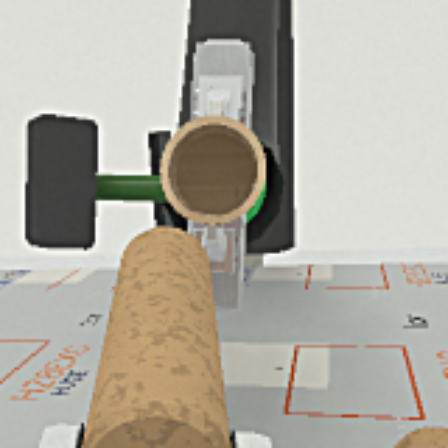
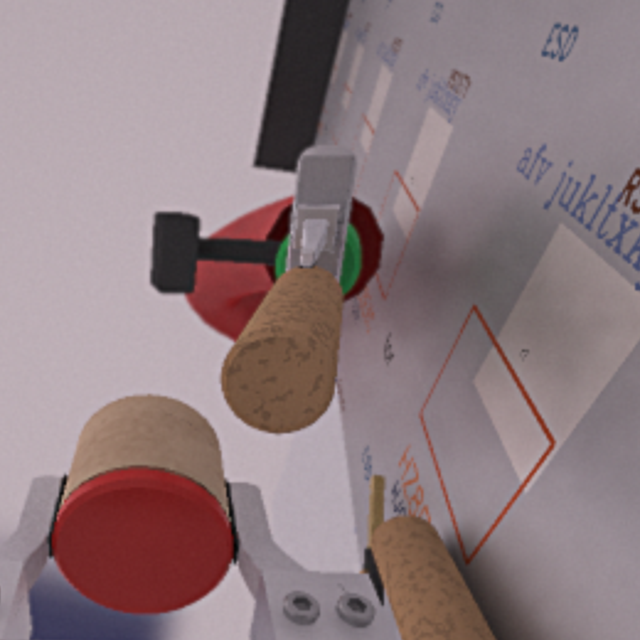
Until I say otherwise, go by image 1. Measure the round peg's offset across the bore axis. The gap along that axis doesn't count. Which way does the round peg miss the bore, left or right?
left
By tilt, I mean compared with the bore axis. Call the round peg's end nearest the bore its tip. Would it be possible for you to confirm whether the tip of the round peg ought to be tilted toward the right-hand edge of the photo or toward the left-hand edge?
It ought to be tilted toward the right-hand edge.
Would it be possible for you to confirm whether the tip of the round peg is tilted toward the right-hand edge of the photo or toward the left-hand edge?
It is tilted toward the left-hand edge.
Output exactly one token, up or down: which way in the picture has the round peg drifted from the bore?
down
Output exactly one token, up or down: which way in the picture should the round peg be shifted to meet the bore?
up
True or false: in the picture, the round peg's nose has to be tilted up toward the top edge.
False
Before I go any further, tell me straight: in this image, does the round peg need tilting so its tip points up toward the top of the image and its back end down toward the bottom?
No
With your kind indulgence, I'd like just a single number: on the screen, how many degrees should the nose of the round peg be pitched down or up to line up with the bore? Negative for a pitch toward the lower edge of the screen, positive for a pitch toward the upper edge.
-17°
